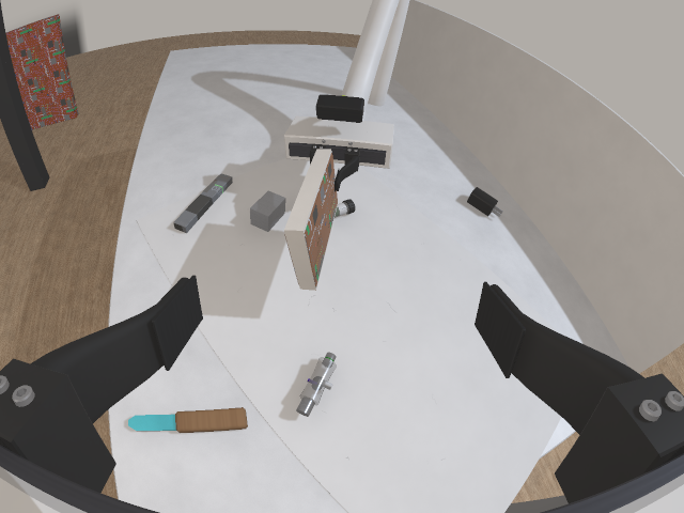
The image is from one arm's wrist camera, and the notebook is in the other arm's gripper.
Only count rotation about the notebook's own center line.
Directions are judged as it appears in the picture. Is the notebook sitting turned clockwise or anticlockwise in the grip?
anticlockwise
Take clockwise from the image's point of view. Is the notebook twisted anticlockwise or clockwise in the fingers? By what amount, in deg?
anticlockwise, 6 degrees
